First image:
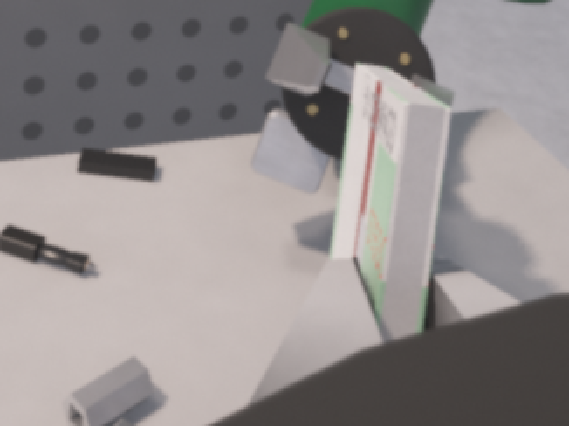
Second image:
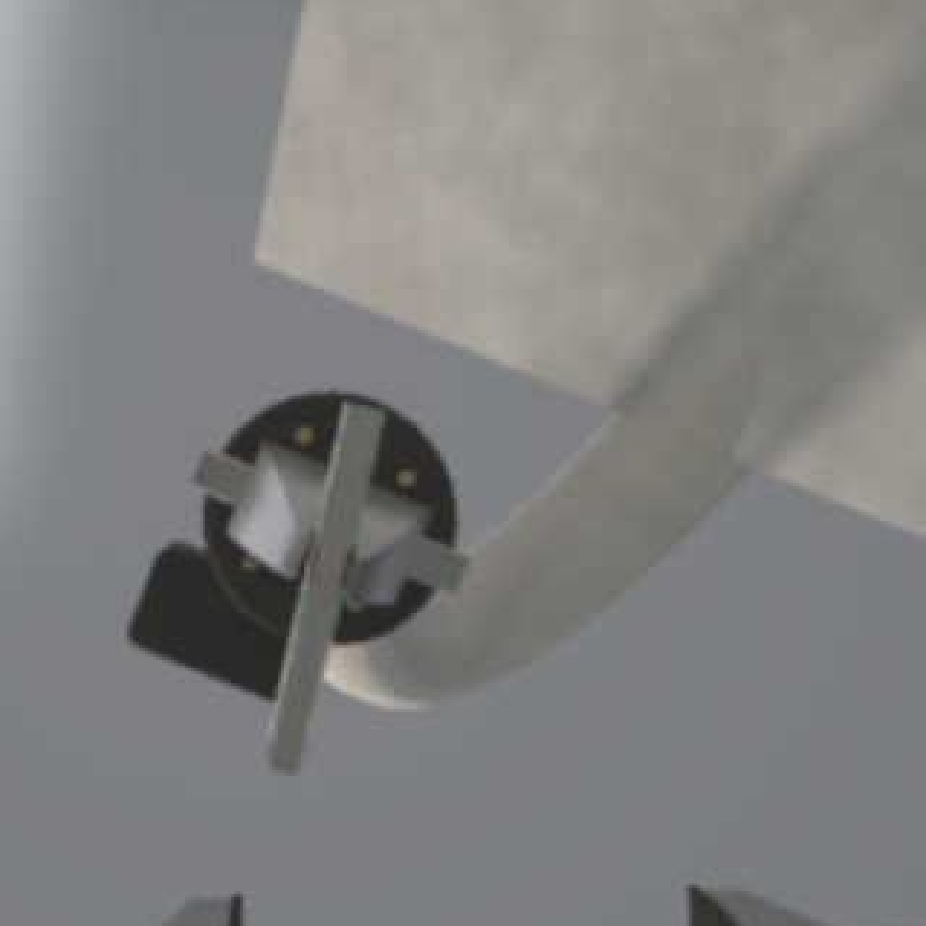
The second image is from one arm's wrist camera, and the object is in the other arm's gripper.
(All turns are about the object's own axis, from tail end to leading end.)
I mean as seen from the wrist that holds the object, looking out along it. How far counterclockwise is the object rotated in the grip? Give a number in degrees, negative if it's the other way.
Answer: -9
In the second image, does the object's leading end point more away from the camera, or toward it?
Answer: toward
